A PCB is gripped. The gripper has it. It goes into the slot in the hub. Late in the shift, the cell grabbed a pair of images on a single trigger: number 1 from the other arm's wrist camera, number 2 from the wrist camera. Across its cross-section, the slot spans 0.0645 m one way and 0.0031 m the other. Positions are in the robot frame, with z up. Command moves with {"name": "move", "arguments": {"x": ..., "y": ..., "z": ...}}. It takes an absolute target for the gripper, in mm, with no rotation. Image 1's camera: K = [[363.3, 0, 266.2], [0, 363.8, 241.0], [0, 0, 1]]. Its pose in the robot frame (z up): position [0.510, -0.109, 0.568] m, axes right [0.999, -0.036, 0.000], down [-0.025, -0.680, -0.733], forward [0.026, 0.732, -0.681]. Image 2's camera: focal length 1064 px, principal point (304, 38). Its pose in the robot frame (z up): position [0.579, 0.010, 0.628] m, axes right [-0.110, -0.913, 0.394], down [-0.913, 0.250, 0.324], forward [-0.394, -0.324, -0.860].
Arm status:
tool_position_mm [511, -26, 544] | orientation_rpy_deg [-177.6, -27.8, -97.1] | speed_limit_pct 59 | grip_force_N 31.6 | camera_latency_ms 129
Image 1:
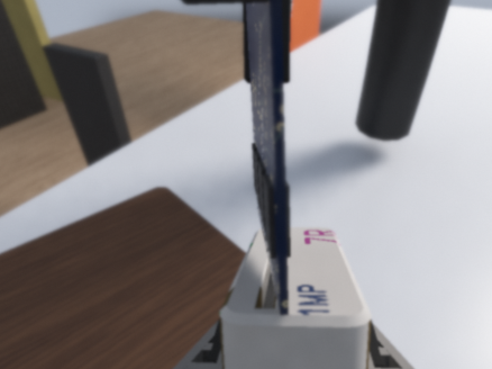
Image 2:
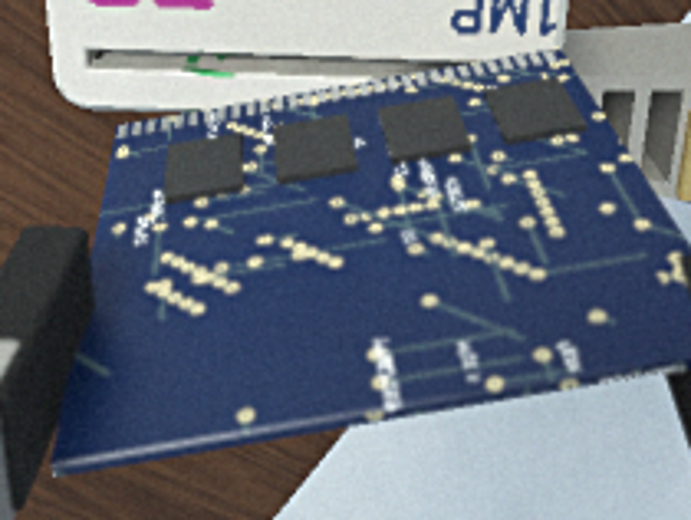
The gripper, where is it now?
[511, -26, 544]
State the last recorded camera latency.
129 ms
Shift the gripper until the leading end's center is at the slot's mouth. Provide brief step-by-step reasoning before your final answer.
Now at [511, -26, 544]
Move by [2, 2, -6]
x: 511 + 2 = 513
y: -26 + 2 = -24
z: 544 - 6 = 538
So: {"name": "move", "arguments": {"x": 513, "y": -24, "z": 538}}
